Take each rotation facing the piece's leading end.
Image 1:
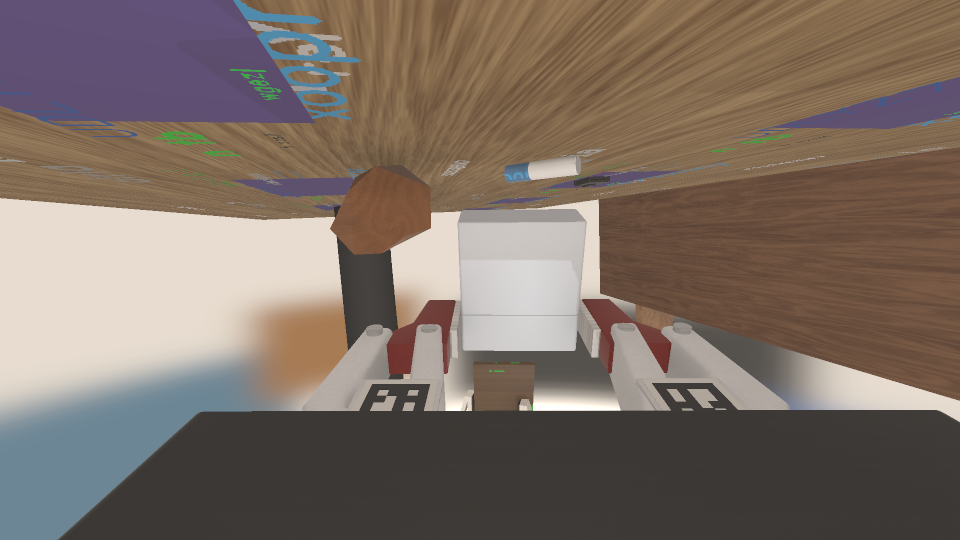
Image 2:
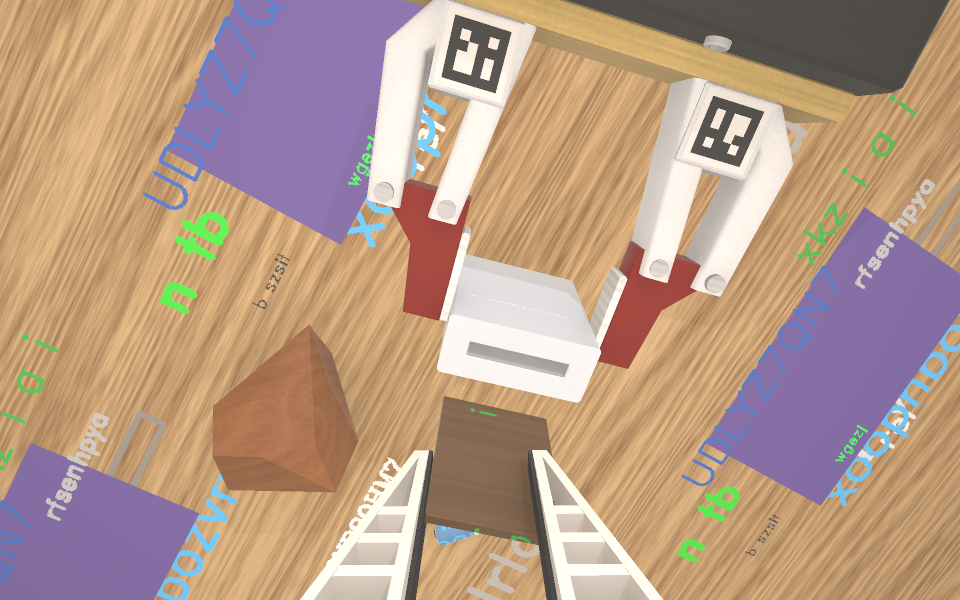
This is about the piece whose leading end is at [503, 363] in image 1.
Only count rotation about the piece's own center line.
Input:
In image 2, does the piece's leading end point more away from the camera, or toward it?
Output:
Away
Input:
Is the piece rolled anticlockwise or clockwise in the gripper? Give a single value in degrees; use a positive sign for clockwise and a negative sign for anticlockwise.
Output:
-14.5
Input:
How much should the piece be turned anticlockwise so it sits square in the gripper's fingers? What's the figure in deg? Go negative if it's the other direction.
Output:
-14.5
